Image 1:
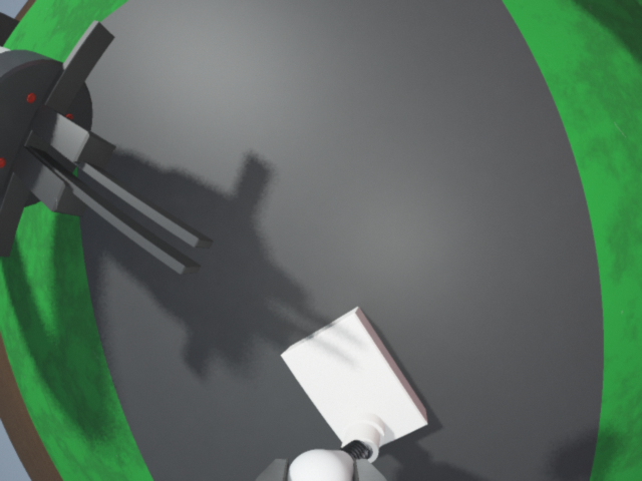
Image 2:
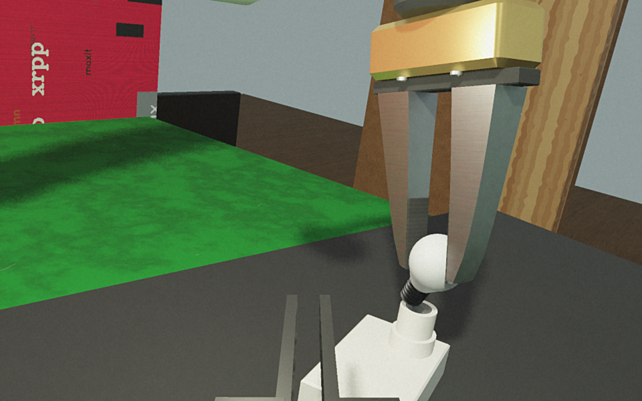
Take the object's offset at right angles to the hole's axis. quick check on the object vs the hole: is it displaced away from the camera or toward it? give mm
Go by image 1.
toward the camera, 6 mm
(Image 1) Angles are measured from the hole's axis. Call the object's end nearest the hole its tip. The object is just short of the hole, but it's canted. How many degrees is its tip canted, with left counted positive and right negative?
-29°
